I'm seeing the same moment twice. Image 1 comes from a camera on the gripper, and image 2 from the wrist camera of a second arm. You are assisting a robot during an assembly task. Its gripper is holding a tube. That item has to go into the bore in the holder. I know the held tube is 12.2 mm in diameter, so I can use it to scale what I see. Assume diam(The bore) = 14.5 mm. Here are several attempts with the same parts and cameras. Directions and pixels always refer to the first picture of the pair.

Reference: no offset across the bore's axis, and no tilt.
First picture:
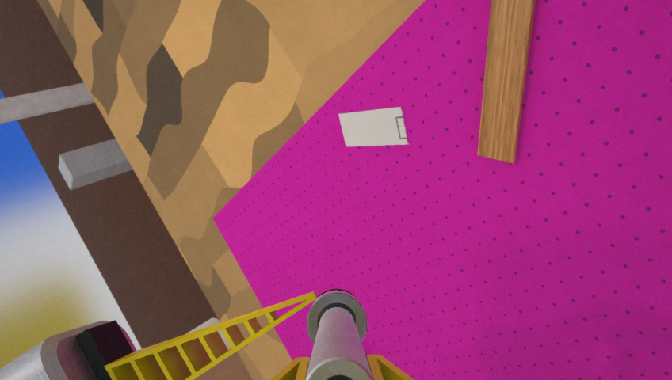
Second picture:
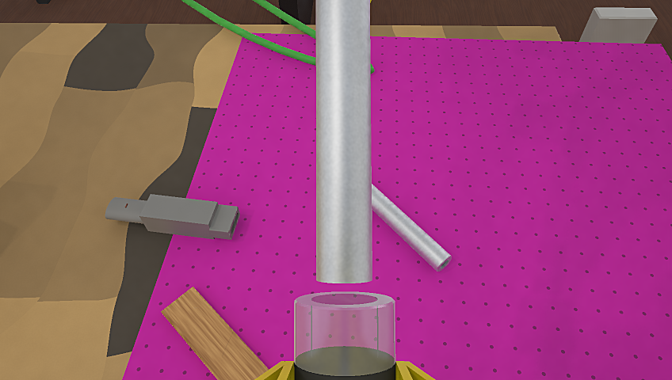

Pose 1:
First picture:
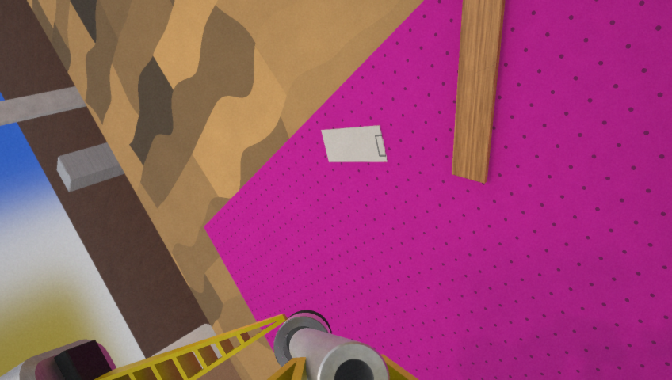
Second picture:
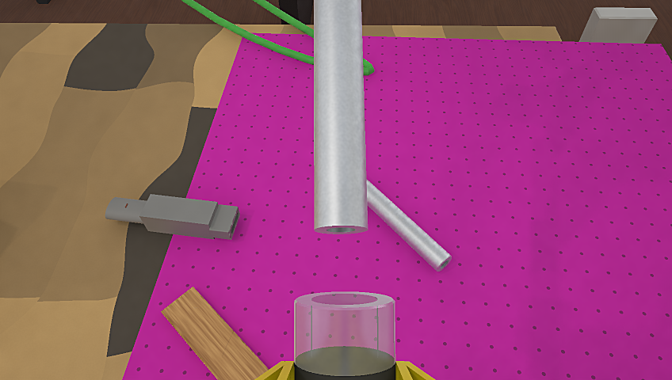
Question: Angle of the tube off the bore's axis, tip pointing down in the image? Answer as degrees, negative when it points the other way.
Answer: 6.2
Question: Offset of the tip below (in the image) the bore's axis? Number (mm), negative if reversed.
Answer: -2.5
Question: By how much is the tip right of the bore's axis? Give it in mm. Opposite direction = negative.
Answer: 2.6
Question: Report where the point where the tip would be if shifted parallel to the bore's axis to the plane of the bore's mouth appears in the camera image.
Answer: [309, 339]

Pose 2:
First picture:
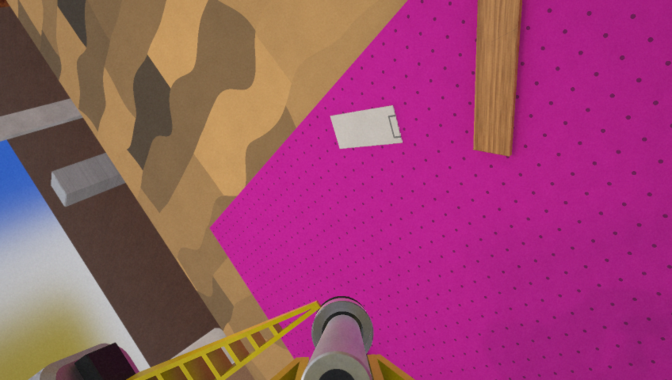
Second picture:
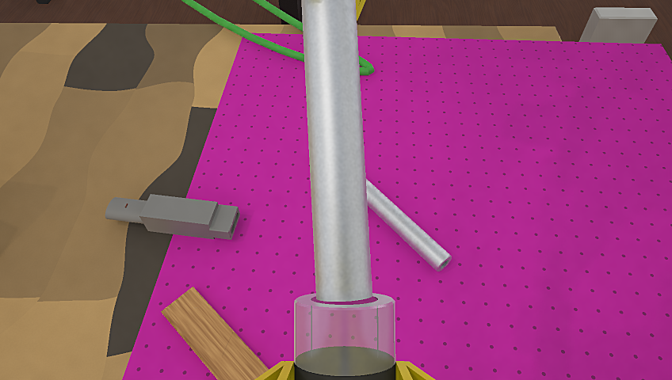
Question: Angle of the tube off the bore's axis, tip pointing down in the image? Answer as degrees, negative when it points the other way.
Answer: 2.3
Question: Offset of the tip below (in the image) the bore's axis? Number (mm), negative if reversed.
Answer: 0.0
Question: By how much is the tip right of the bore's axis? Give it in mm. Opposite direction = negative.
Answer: 0.0
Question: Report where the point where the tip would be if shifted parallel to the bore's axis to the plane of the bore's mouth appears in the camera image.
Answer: [342, 332]
